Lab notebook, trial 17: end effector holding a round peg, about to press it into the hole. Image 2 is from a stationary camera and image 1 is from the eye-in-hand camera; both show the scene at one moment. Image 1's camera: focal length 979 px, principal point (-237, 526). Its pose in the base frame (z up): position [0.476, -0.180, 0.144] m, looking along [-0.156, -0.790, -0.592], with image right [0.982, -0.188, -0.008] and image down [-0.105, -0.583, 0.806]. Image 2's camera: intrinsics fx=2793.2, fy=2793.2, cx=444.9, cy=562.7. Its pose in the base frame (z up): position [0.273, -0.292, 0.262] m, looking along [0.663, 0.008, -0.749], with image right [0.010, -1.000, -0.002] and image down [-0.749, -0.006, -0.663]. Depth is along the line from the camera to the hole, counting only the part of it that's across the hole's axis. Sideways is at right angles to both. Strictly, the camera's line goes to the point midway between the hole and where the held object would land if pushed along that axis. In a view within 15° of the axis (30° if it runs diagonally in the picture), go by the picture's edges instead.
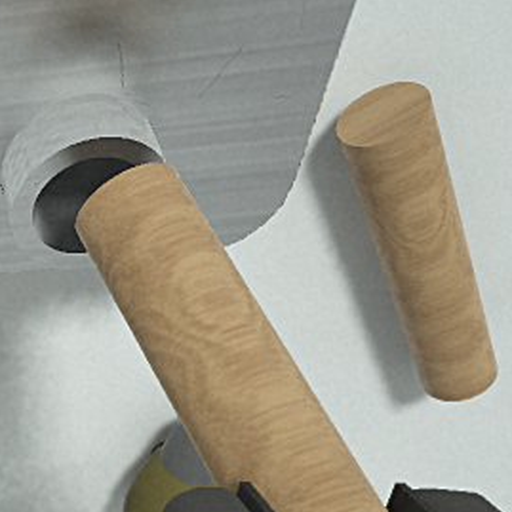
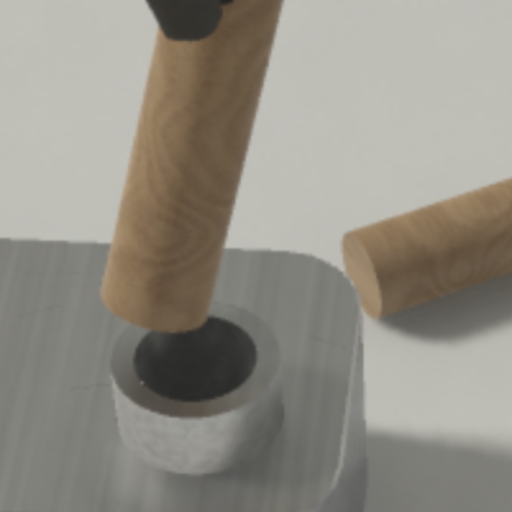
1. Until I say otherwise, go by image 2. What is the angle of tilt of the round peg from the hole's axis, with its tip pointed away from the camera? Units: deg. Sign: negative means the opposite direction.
-13
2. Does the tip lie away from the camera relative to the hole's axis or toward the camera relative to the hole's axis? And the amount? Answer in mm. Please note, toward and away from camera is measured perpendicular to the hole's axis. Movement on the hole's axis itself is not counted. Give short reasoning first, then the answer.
Image 2: tip at (154, 303), hole at (195, 357)
Image 1: tip at (125, 203), hole at (89, 207)
Let g be the gap along the axis, d the offset away from image 2's camera, and s the offset to the right in image 2
s ≈ -3.9 mm
In image 2 it looks 6.5 mm out along the axis: 0.72 g + 0.7 d + 0.01 s = 6.5
In image 1 it looks 3.9 mm across the axis (right is positive): 0.99 d - 0.15 s = 3.9
Solving: g = 5.8 mm, d = 3.3 mm
Answer: Away, 3.3 mm
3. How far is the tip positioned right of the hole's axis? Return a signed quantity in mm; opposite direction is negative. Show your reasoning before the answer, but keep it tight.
Tip at (154, 303), hole at (195, 357)
Gap along the axis ≈ 5.9 mm
Pushed straight in, it lands at (158, 341)
Its miss has a component of 34.6 px left
Scale that way ≈ 8.8 px/mm
Offset = 34.6 / 8.8 = 3.9 mm
Answer: -3.9
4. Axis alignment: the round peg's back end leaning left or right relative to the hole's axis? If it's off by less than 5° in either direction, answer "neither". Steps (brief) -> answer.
Tip at (154, 303)
30 mm back along its center line: (209, 63)
If it were straight, that would be at (131, 93)
The difference has a component of 80.7 px right
At about 9.47 px/mm, that's 80.7 / 9.47 = 8.5 mm
Its back end leans asin(8.5 / 30) = 16° that way, so its tip points left
Answer: Right
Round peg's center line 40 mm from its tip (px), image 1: (297, 497)
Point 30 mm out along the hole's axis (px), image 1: (142, 380)
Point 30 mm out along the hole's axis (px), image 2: (175, 154)
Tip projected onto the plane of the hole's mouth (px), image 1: (115, 173)
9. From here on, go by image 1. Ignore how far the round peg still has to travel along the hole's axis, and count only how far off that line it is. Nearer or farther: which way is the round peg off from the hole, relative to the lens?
Nearer
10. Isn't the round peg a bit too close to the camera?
Yes
